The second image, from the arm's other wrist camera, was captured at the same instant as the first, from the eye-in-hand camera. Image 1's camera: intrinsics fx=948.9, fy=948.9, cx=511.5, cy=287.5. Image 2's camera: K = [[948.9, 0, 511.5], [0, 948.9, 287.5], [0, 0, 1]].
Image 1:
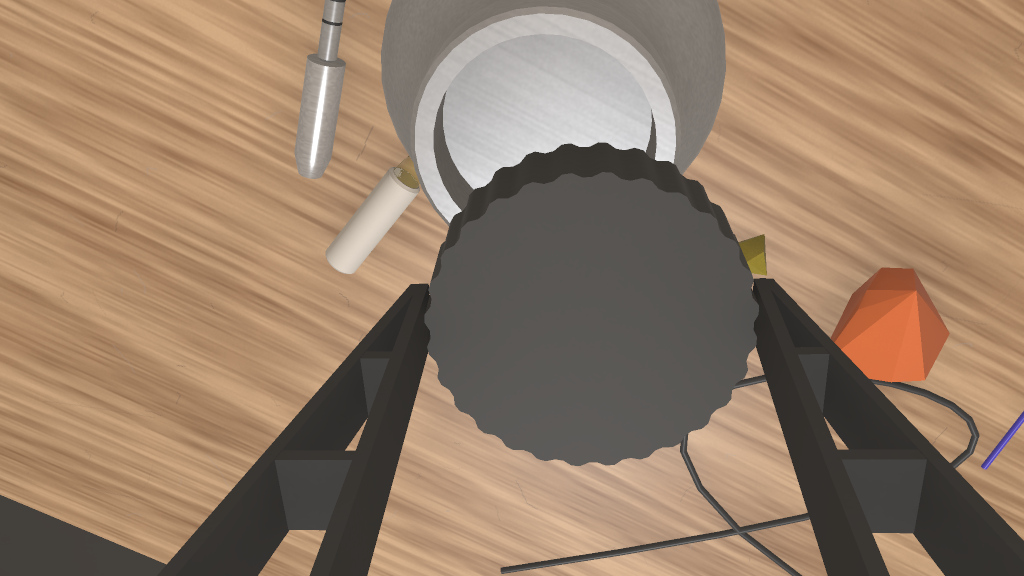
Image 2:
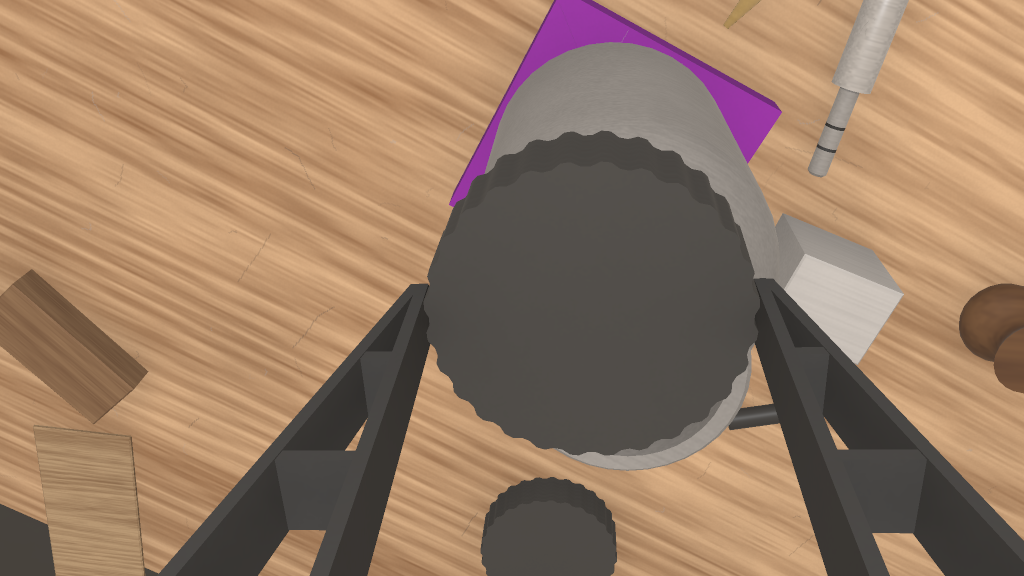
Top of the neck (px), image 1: (544, 146)
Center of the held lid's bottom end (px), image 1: (587, 289)
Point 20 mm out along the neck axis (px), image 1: (539, 189)
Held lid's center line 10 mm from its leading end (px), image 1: (589, 316)
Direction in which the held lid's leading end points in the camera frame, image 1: [0.04, -0.44, 0.90]
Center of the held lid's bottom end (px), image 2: (590, 279)
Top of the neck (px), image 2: (628, 373)
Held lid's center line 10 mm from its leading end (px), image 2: (589, 305)
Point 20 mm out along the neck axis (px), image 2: (633, 430)
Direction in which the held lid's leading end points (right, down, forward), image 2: [0.09, -0.45, 0.89]
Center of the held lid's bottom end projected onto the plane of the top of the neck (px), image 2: (590, 260)
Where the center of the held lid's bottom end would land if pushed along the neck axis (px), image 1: (587, 269)
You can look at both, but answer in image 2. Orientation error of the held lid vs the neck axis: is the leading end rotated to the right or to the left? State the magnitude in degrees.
Right, 1 degree
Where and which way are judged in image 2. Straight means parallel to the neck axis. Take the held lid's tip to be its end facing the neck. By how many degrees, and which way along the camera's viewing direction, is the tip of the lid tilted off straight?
2° toward the camera
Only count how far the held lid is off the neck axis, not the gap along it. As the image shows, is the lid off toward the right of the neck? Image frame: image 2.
No
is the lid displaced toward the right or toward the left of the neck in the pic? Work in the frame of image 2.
toward the left
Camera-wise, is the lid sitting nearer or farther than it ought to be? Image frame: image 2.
nearer
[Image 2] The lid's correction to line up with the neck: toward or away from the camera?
Away
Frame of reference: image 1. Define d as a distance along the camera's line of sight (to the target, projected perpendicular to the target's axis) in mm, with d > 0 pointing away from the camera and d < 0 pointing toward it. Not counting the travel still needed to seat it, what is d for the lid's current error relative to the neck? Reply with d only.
23.7
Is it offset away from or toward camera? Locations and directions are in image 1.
Away
